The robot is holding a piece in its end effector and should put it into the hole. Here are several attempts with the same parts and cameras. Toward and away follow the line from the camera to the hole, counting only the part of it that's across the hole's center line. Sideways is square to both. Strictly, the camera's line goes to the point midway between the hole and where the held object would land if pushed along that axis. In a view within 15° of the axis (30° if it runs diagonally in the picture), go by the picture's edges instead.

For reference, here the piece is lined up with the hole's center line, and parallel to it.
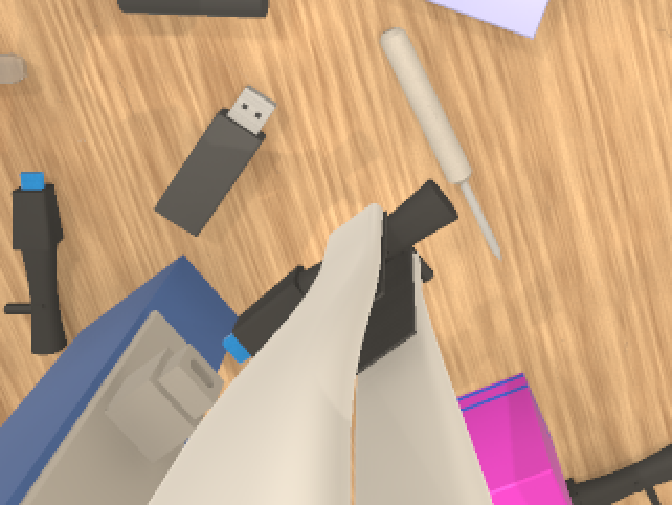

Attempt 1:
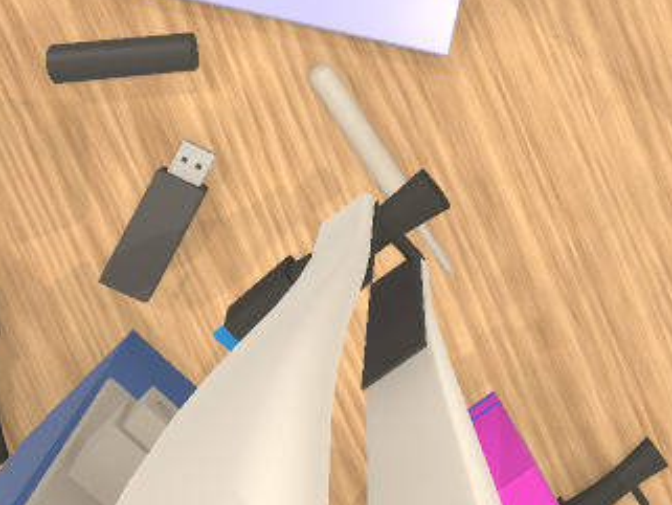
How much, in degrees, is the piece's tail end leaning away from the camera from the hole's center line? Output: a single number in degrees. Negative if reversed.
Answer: -10
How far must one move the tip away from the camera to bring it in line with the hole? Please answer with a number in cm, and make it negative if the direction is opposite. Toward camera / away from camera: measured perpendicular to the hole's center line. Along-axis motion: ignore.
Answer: -0.02
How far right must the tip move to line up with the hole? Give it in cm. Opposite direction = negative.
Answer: 0.25
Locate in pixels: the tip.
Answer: [223, 342]
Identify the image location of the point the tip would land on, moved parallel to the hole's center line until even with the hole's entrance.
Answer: [162, 405]

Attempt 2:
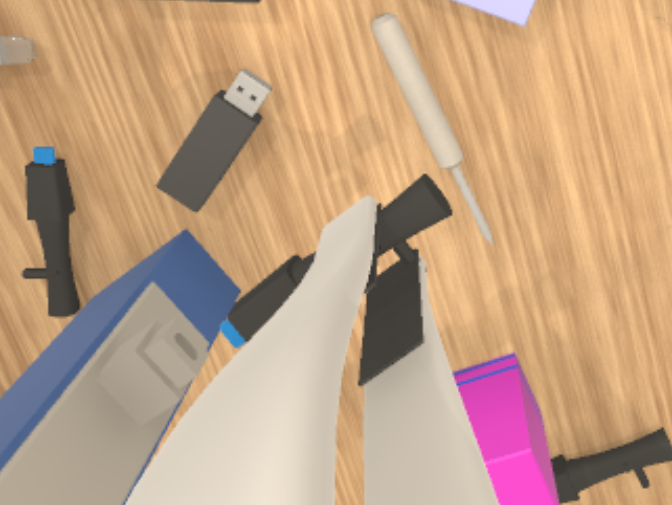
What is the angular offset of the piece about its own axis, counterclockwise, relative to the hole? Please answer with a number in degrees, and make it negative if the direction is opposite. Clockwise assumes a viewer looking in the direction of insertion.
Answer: -3
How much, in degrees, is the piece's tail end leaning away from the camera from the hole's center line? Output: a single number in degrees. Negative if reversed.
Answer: 1
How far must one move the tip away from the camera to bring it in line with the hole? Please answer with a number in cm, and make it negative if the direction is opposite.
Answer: 0.32
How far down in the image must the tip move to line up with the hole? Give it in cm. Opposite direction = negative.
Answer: -0.40
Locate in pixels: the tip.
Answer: [228, 336]
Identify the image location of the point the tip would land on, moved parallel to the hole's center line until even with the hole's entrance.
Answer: [186, 365]

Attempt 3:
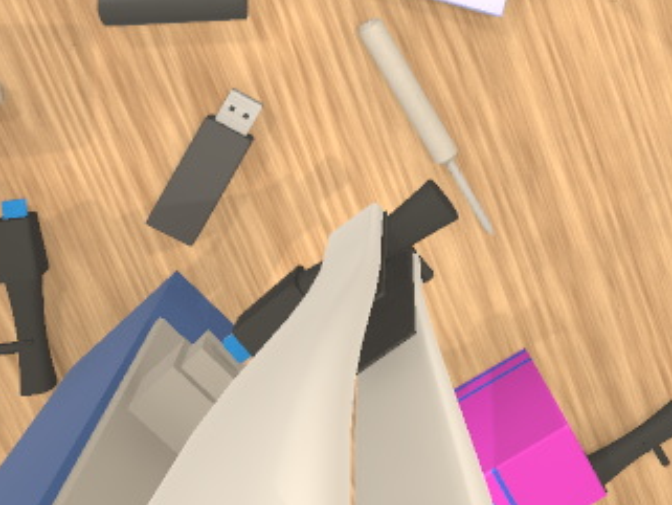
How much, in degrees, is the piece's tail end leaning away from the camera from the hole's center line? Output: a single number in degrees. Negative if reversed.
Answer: -6
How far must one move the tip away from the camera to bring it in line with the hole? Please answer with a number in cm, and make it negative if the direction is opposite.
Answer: 0.03
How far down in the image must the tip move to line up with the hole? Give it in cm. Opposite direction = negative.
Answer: -0.03
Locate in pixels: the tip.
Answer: [232, 351]
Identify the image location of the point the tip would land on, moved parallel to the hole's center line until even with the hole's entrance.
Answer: [224, 358]

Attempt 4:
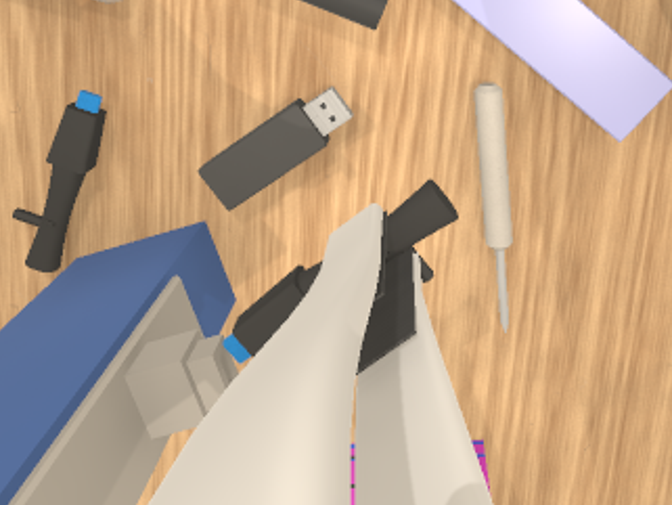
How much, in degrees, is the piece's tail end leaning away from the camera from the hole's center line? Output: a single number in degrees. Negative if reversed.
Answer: -10
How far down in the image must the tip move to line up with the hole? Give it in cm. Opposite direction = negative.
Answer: 0.34
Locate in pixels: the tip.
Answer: [232, 351]
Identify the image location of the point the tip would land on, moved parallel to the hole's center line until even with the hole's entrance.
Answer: [224, 353]

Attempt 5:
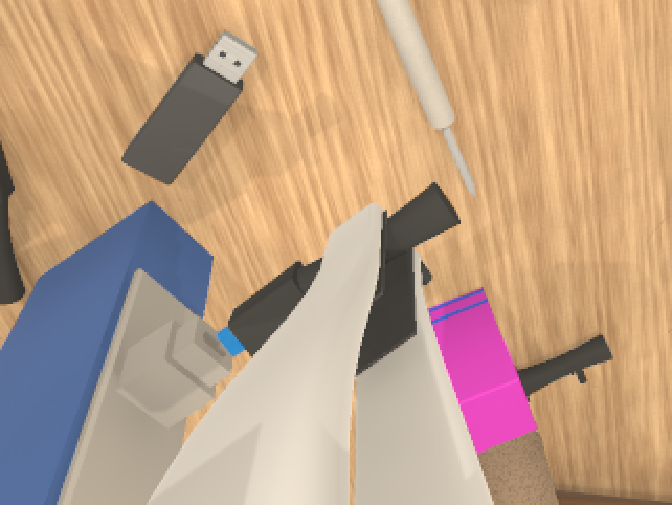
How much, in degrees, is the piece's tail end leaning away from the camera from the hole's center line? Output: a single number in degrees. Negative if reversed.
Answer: -1
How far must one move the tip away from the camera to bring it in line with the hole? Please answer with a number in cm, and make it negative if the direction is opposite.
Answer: -0.04
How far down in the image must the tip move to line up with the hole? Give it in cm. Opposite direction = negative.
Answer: -0.15
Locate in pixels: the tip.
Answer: [226, 344]
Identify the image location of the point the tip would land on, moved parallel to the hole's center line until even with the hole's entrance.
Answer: [218, 349]
